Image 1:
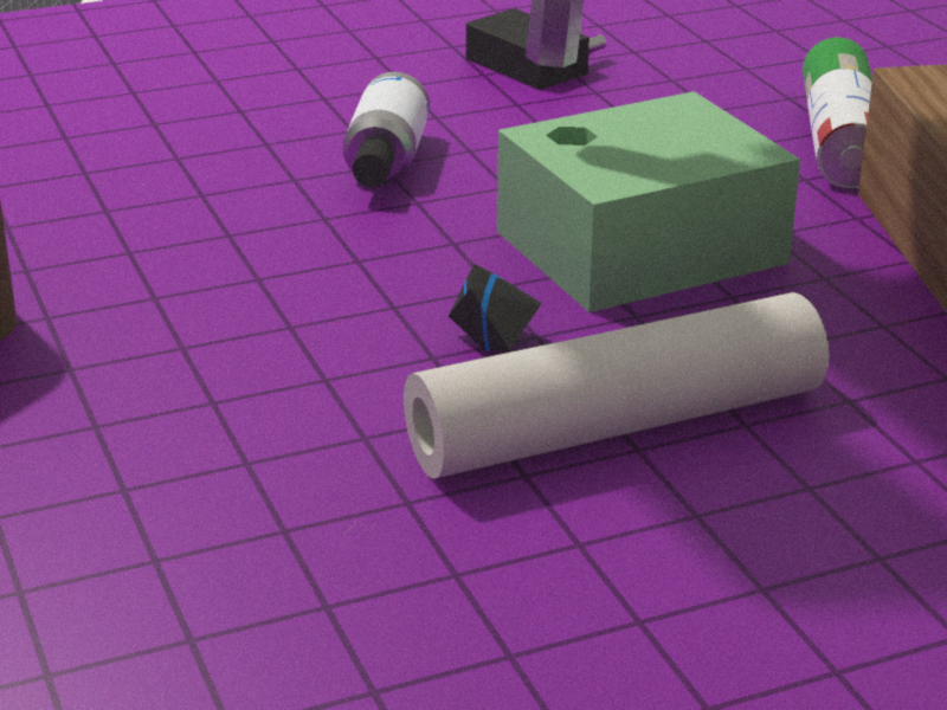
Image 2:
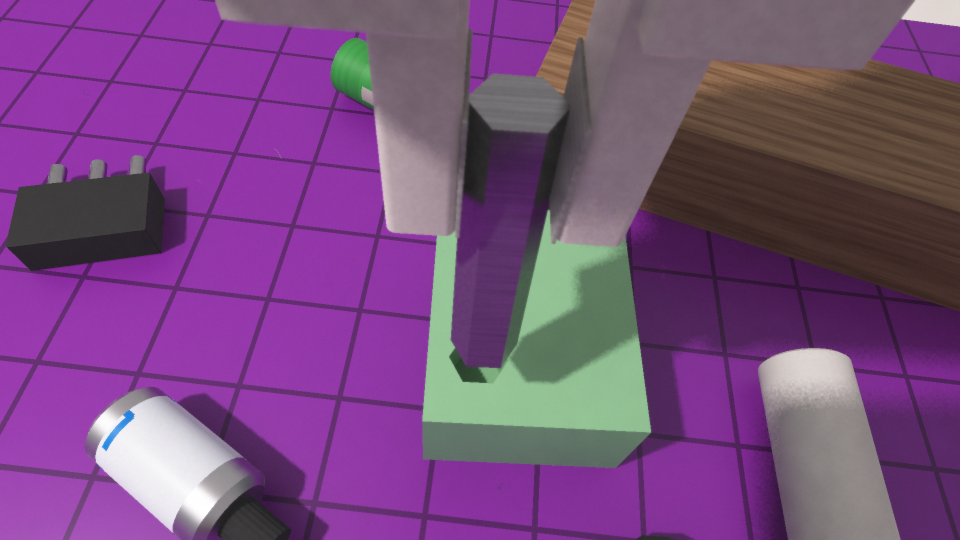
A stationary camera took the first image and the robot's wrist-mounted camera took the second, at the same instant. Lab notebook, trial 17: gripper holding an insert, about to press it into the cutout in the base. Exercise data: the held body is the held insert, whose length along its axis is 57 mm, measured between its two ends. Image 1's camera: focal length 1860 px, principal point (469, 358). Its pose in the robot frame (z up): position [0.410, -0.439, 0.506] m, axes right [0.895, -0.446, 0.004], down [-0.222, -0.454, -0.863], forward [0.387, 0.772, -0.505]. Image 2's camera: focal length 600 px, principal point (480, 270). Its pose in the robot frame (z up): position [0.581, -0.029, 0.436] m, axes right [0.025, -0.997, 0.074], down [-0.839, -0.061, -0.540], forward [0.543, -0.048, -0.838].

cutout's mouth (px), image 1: (571, 135)
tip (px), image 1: (550, 59)
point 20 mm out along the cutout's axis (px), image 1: (574, 66)
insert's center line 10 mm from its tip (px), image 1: (555, 22)
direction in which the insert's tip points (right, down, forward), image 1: [-0.09, 0.88, 0.46]
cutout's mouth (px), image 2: (478, 358)
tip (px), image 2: (484, 341)
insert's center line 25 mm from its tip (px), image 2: (495, 263)
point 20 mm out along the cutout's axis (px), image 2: (485, 318)
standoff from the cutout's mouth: 22.9 mm
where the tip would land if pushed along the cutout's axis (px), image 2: (476, 385)
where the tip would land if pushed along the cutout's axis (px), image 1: (548, 139)
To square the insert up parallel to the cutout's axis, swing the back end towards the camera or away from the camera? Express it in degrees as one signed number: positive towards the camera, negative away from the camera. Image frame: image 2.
5.6
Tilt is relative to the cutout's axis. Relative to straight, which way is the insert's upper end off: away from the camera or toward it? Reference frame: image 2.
Its upper end is off away from the camera.
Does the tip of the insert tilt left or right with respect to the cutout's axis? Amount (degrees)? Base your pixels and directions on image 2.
1.0° right
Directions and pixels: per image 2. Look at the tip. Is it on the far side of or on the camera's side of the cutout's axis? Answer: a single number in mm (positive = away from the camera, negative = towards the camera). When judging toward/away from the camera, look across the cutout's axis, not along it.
-6.8
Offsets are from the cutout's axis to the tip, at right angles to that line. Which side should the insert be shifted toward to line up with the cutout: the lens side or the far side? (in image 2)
the far side
